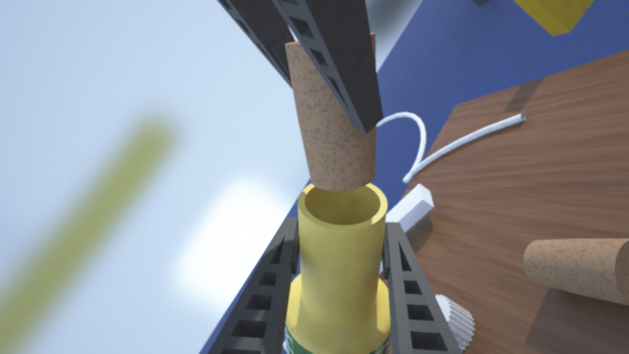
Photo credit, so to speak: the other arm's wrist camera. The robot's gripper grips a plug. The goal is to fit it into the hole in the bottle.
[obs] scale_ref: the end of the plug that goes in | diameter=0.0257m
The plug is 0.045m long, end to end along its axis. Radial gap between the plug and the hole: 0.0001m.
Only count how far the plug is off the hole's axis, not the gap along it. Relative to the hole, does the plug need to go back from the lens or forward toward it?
Forward toward the lens, 6.1 mm.
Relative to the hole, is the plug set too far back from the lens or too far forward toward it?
Too far back from the lens, 6.1 mm.
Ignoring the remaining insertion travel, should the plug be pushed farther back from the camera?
No.
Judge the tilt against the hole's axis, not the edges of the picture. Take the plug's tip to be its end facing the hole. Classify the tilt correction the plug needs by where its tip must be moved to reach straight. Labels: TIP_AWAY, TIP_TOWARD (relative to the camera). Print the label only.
TIP_AWAY
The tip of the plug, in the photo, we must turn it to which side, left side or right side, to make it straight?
left
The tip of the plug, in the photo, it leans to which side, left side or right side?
right
